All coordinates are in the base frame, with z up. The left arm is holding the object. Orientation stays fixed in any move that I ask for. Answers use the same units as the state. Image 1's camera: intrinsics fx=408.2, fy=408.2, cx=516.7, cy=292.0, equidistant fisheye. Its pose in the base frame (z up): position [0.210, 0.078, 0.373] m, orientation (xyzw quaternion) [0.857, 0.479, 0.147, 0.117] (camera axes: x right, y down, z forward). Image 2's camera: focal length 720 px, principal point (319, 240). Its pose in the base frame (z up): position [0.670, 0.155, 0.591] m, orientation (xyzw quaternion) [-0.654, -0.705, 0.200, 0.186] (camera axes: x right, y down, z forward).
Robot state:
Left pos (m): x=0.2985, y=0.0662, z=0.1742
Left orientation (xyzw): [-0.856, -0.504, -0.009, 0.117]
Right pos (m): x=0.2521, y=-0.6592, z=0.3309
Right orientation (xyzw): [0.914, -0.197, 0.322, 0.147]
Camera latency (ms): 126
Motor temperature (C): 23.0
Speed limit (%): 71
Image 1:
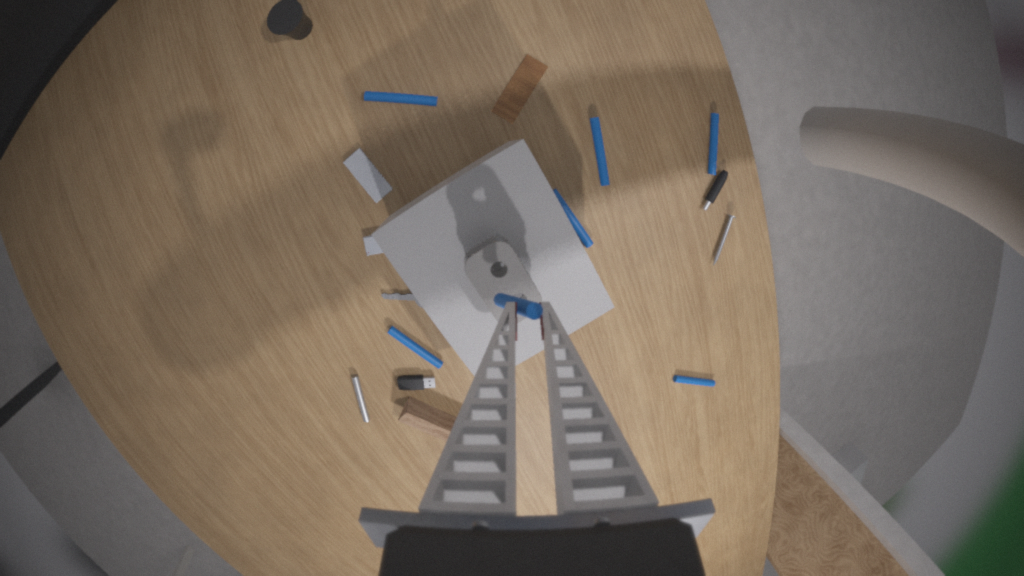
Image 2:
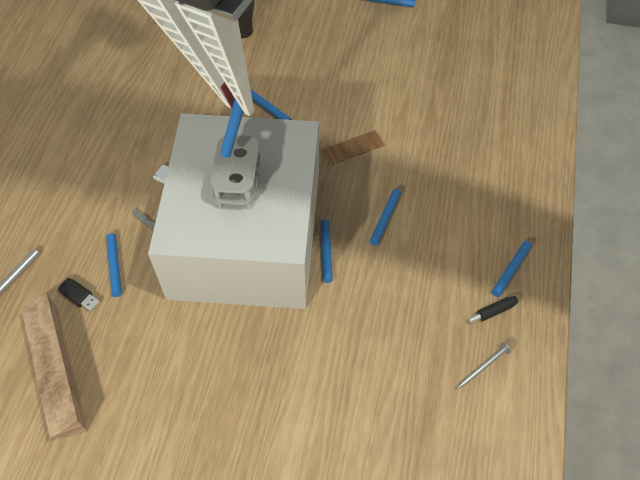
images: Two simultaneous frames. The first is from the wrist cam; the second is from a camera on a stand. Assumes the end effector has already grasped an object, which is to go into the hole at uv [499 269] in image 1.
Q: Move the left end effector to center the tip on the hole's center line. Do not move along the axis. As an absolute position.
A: x=0.2850, y=0.0751, z=0.1742
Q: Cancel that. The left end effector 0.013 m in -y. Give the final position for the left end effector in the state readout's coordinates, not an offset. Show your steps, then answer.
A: Now at x=0.2985, y=0.0662, z=0.1742
Move by x=0.0000, y=-0.0130, z=0.0000
x: 0.2985 + 0.0000 = 0.2985
y: 0.0662 - 0.0130 = 0.0532
z: 0.1742 + 0.0000 = 0.1742
So: x=0.2985, y=0.0532, z=0.1742
